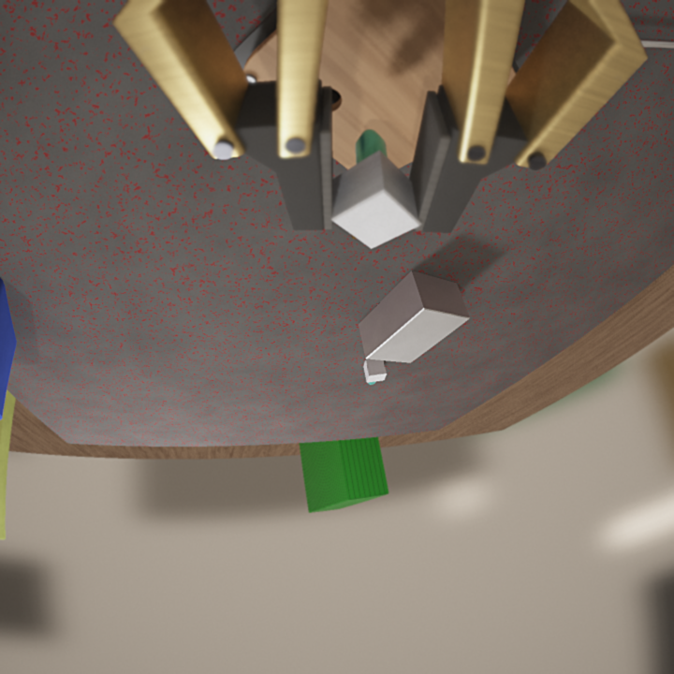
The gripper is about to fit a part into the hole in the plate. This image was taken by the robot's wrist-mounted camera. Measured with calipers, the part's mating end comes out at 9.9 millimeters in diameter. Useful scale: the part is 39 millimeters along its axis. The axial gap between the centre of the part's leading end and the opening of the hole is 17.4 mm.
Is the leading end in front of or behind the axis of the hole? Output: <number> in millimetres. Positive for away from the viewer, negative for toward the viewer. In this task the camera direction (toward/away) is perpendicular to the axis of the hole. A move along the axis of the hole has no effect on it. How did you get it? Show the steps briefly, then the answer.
Leading end at [369, 135], hole at [325, 100]
Gap along the axis ≈ 17.4 mm
Pushed straight in, it lands at [366, 106]
Its miss has a component of 7.3 px away from the viewer
Scale that way ≈ 2.18 px/mm
Offset = 7.3 / 2.18 = 3.3 mm
Final answer: 3.3

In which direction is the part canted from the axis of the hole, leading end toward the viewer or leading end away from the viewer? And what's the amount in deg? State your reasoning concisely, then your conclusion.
Leading end at [369, 135]
30 mm back along its center line: [375, 198]
If it were straight, that would be at [374, 201]
The difference has a component of 3.2 px toward the viewer
At about 2.3 px/mm, that's 3.2 / 2.3 = 1.4 mm
Its back end leans asin(1.4 / 30) = 3° that way, so its leading end points away from the viewer
Final answer: 3° away

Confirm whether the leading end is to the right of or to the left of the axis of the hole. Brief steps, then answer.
Leading end at [369, 135], hole at [325, 100]
Gap along the axis ≈ 17.4 mm
Pushed straight in, it lands at [366, 106]
Its miss has a component of 41.3 px to the right
Scale that way ≈ 2.81 px/mm
Offset = 41.3 / 2.81 = 14.7 mm
Final answer: Right
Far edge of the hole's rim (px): [326, 113]
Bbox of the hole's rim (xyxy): [308, 87, 342, 113]
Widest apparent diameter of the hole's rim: 33 px
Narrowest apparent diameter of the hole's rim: 26 px
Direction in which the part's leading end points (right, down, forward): [0.00, -0.92, 0.39]
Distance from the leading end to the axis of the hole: 15.1 mm
